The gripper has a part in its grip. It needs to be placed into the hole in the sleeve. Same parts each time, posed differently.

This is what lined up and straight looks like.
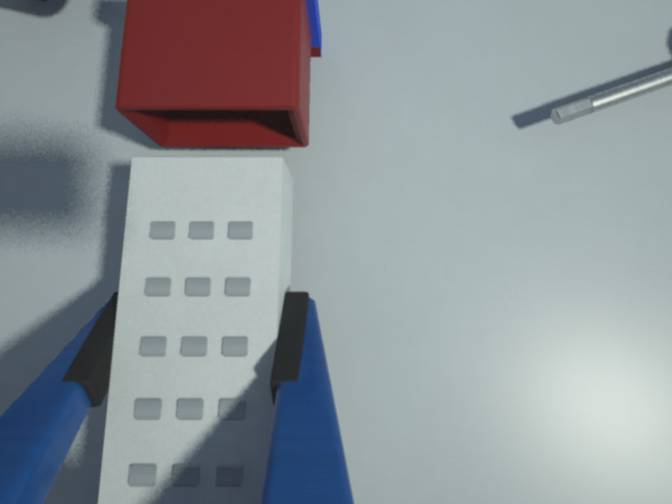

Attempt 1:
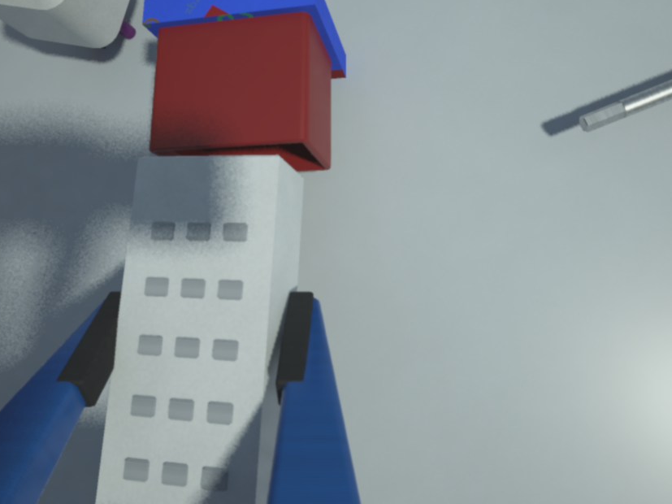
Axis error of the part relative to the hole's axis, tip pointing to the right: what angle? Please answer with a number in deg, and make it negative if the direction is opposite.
2
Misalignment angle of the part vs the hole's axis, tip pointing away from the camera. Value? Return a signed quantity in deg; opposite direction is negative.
-1

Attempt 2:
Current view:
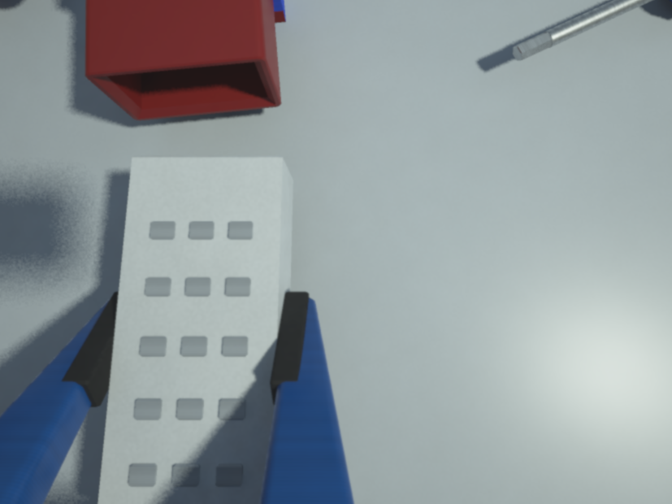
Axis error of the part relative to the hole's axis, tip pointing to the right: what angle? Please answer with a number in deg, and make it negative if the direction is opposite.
6

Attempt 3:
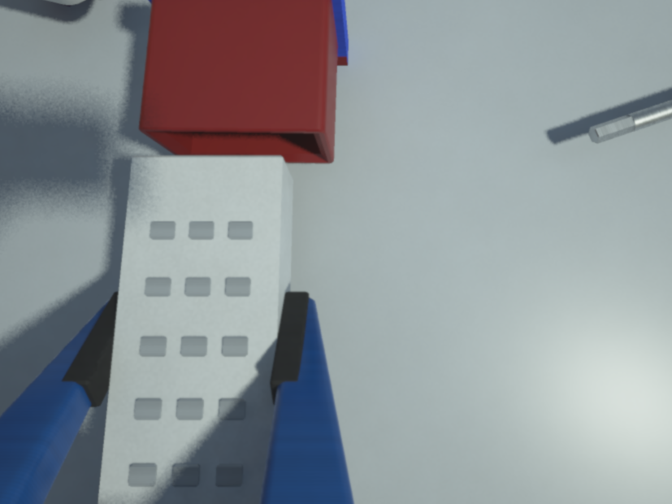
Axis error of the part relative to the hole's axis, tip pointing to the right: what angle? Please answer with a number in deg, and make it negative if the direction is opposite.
-1
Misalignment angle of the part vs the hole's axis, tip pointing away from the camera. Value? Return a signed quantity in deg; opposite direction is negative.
3

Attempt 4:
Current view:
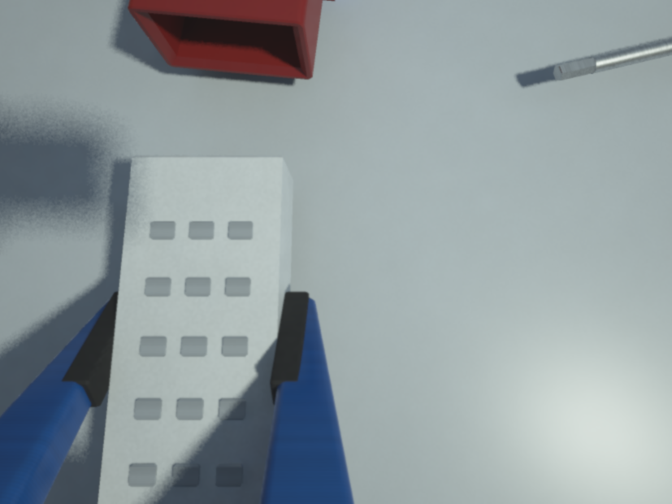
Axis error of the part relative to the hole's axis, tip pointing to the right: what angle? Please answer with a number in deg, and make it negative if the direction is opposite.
-6

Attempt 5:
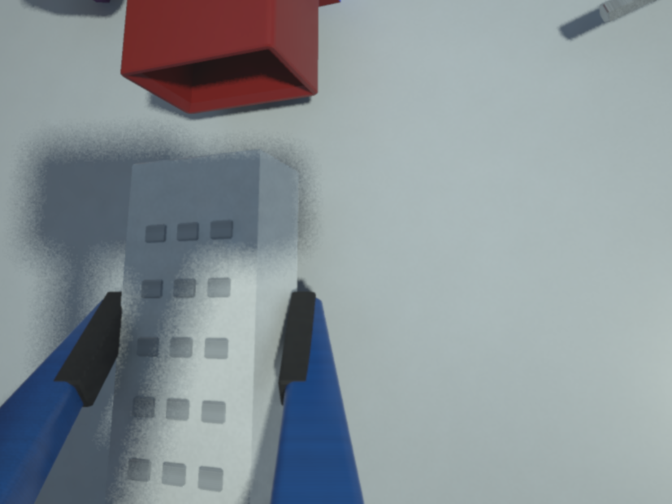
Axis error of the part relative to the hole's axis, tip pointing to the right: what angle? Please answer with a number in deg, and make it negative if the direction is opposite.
0
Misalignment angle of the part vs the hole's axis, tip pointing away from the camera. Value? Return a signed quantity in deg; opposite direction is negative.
0

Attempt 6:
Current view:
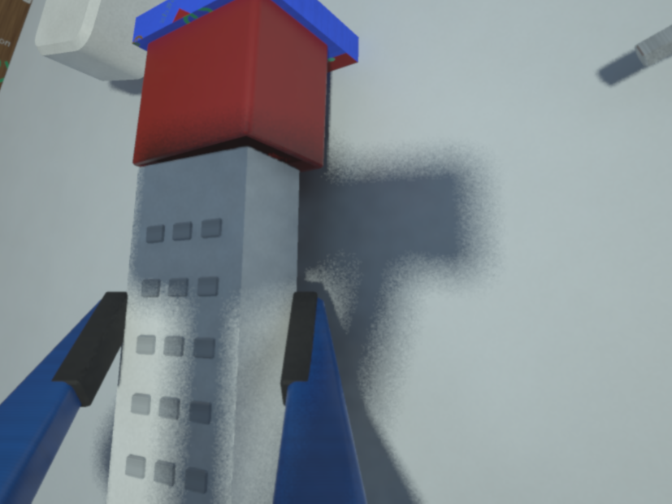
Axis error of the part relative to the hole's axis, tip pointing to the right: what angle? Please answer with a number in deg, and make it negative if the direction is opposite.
-2
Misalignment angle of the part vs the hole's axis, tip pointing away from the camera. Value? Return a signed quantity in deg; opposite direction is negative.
-1

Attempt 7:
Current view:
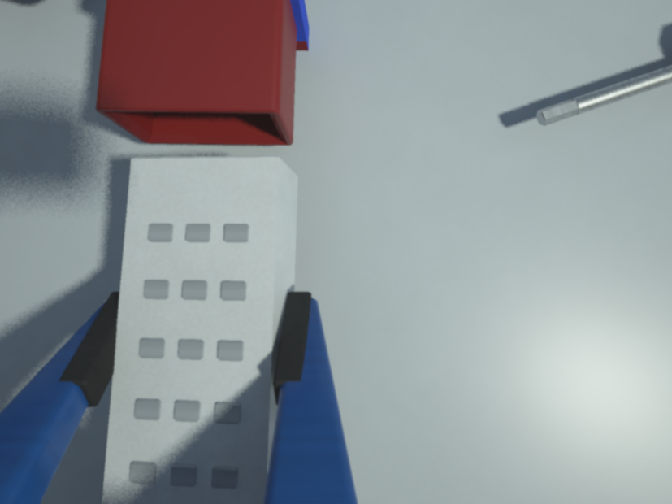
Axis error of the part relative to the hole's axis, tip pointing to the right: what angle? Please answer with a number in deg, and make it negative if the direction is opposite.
0
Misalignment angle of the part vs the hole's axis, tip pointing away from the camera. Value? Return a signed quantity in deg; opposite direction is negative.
0
